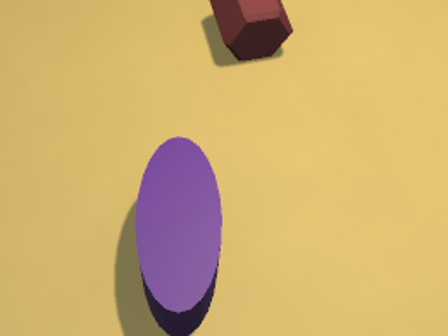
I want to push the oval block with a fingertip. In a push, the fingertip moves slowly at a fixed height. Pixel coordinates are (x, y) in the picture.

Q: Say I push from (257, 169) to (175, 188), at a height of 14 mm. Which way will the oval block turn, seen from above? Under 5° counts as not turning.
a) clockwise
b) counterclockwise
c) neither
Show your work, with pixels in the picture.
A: In the picture, it goes mostly left.
The center of mass is at (179, 235). Projected to the push's height, it's at (179, 241).
The push's line passes above the center of mass.
Pushing left, above the center of mass, turns it counterclockwise.
Answer: b
